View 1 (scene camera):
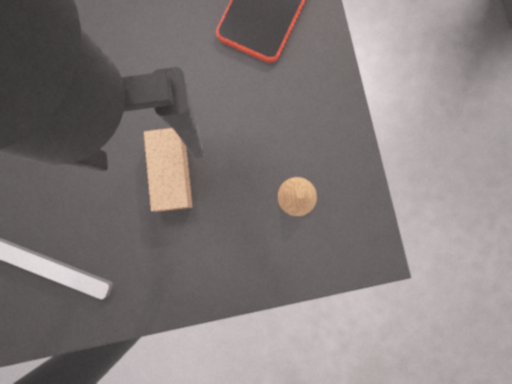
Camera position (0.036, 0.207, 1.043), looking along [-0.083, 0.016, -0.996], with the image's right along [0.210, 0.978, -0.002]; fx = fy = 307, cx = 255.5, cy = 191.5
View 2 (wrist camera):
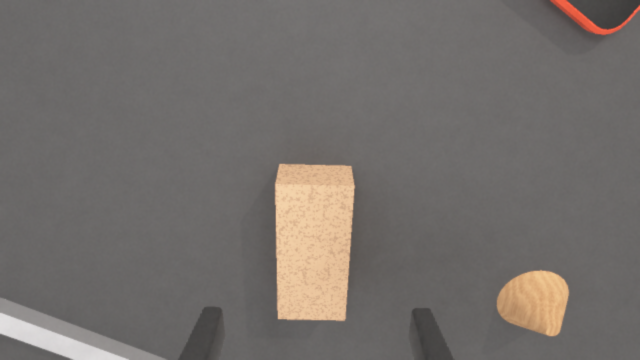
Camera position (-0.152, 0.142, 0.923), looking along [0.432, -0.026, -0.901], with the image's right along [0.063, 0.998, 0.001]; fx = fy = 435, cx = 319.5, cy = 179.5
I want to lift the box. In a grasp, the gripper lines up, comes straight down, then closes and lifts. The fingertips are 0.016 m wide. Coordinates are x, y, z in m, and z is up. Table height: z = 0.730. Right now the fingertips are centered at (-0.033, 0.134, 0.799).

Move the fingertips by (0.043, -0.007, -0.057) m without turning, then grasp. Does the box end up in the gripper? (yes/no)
yes

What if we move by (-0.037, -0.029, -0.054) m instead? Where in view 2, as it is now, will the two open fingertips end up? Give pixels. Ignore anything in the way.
(170, 177) and (325, 178)

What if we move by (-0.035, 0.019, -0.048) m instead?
(277, 181) and (436, 182)

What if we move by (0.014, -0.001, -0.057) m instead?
(249, 261) and (386, 262)
